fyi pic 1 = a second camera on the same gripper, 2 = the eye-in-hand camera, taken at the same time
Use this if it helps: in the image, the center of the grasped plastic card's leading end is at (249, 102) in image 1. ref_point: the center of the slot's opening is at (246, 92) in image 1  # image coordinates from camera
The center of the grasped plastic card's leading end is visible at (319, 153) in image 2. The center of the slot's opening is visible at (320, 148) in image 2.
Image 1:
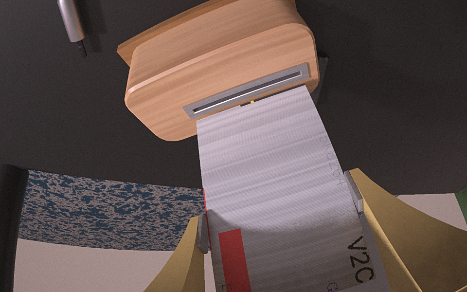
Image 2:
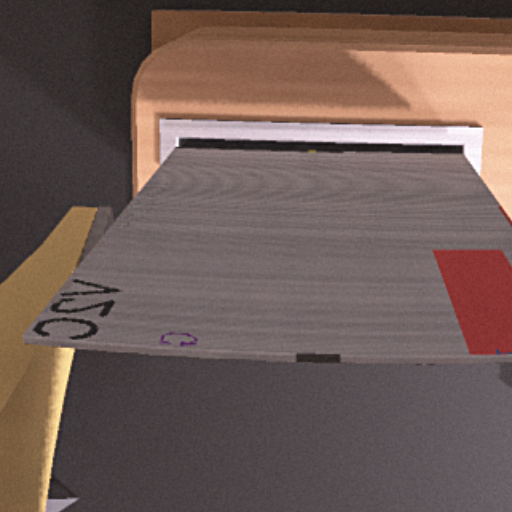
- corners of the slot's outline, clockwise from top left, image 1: (192, 110), (300, 71), (301, 74), (194, 113)
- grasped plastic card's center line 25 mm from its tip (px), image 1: (260, 146)
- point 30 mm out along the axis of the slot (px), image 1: (259, 143)
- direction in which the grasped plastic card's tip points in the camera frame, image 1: [-0.15, -0.83, 0.55]
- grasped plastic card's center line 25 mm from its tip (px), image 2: (318, 187)
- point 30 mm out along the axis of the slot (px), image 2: (318, 188)
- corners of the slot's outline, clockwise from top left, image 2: (178, 137), (463, 145), (462, 158), (178, 150)
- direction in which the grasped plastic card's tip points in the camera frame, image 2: [0.02, -0.13, 0.99]
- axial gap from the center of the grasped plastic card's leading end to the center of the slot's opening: 6.4 mm
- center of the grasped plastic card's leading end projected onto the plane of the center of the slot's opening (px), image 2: (320, 146)
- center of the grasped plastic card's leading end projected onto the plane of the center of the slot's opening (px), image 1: (246, 92)
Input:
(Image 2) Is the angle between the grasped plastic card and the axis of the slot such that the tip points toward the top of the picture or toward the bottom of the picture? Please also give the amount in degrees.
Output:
0 degrees
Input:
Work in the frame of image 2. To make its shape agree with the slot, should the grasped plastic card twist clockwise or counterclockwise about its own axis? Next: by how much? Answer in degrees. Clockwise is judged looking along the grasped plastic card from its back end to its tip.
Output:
0 degrees
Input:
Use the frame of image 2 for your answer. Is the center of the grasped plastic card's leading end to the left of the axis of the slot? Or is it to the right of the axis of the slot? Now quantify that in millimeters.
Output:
left, 0.1 mm
